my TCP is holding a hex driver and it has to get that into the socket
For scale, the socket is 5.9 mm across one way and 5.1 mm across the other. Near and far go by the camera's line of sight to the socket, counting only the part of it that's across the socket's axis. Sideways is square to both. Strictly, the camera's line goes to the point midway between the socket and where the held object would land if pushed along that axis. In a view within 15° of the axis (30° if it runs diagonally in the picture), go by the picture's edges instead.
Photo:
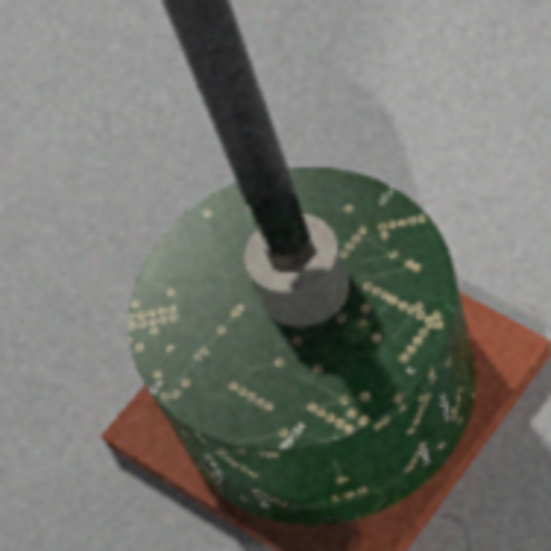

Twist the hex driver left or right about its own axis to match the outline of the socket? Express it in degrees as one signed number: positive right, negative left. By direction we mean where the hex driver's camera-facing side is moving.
-3
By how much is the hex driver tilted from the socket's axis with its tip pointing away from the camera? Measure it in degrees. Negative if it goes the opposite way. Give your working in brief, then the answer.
If it were straight, the hex driver would be seen about 36° from end-on
It's seen about 31° from end-on
Its top leans 36 - 31 = 5° closer to the camera, so its tip points farther from the camera
Answer: 5
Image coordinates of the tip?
[287, 239]
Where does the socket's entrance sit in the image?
[290, 251]
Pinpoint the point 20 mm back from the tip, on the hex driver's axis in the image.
[247, 135]
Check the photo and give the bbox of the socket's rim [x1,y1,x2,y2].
[265, 231, 316, 272]
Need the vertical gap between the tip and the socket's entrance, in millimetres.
3.6
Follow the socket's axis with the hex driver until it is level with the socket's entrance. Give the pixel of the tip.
[294, 258]
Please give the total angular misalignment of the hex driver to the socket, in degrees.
5
